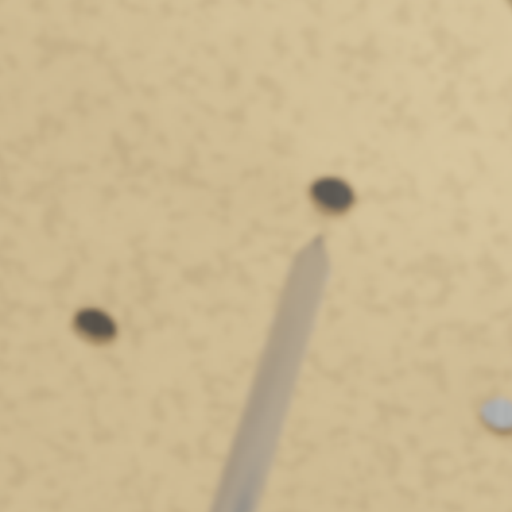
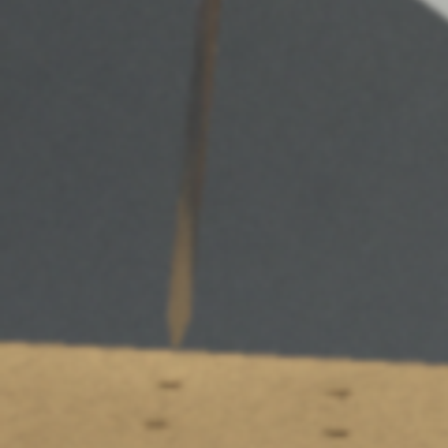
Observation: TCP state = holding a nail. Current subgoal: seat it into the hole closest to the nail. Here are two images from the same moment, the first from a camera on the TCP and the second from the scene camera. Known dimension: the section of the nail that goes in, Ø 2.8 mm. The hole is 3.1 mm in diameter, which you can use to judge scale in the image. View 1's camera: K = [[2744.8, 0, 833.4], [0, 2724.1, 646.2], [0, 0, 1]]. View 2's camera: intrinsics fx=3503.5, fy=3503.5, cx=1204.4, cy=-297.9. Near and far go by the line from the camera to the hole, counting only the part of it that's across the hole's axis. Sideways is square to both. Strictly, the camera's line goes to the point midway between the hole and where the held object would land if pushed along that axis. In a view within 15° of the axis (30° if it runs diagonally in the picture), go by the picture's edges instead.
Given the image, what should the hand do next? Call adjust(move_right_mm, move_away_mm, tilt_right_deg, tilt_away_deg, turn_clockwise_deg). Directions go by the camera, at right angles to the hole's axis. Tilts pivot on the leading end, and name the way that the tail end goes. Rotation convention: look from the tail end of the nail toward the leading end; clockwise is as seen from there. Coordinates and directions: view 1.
adjust(-0.1, -0.4, 0, 0, 0)
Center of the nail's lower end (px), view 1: (320, 236)
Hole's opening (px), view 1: (330, 199)
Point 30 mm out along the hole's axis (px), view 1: (256, 434)
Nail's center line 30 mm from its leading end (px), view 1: (242, 481)
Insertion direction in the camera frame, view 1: [0.00, -0.60, 0.80]
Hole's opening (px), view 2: (169, 384)
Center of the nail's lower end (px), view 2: (175, 349)
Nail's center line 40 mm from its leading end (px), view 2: (206, 29)
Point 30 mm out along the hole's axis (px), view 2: (192, 145)
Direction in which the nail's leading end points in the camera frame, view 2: [-0.10, 0.99, 0.02]
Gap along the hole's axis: 4.5 mm
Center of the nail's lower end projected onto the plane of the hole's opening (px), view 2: (172, 385)
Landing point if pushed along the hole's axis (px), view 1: (330, 205)
